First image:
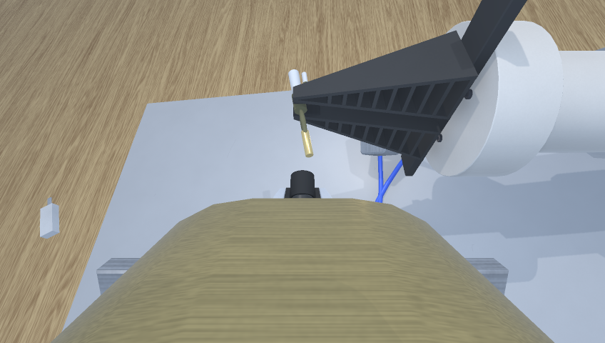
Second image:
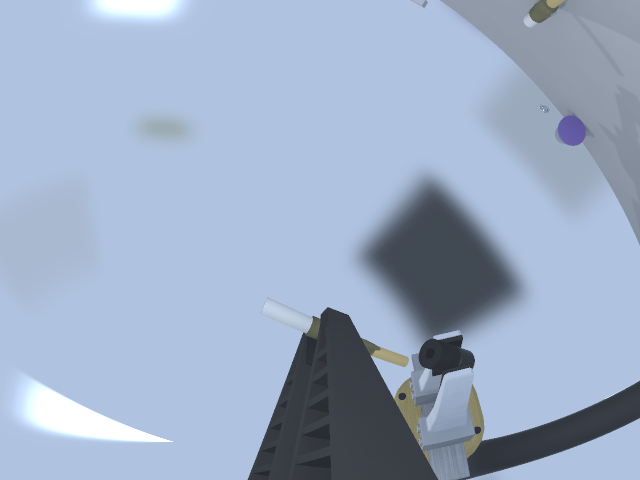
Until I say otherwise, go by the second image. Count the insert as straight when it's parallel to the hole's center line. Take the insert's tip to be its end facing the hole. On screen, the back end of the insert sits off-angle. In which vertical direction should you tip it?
Down
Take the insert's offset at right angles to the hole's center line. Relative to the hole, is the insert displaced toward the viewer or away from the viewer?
Away from the viewer
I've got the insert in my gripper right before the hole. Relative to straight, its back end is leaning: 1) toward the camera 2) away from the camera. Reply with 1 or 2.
2
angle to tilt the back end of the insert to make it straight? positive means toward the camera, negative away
+11°
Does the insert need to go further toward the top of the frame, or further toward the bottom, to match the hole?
Further toward the top
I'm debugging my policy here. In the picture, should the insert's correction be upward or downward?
Upward
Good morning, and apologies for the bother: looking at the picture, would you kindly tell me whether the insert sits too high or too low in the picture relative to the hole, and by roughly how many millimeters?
Too low, by 5.7 mm
